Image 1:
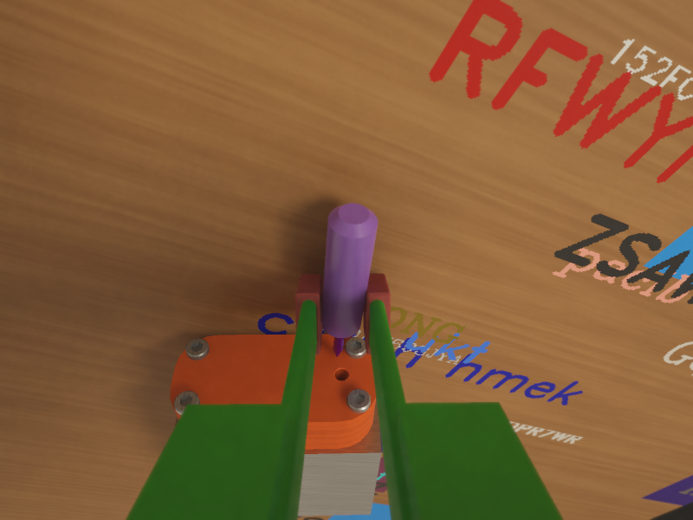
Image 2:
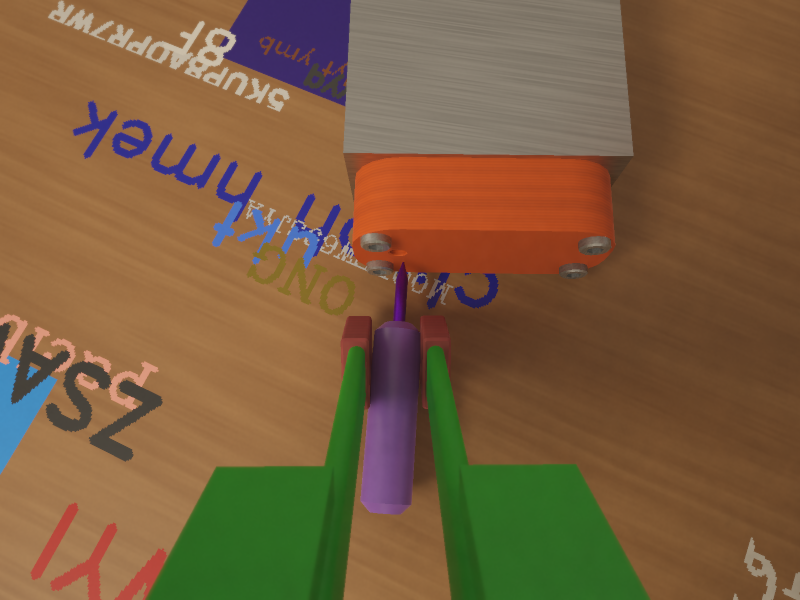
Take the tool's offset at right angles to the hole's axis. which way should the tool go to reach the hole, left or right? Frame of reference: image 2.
left
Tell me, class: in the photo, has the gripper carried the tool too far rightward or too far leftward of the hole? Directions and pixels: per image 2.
It has carried it too far rightward.
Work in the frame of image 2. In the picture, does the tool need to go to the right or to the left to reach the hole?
It needs to go to the left.
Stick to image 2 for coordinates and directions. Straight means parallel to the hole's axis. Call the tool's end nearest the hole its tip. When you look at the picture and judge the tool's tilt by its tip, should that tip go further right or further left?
The tip should go further left.
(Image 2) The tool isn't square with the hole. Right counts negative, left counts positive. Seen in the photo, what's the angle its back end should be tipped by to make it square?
-3°
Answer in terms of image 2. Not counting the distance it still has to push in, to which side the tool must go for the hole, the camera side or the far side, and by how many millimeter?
To the camera side, 6 mm.
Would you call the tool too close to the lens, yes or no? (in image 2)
No
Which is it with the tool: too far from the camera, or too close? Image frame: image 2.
Too far from the camera, 6 mm.
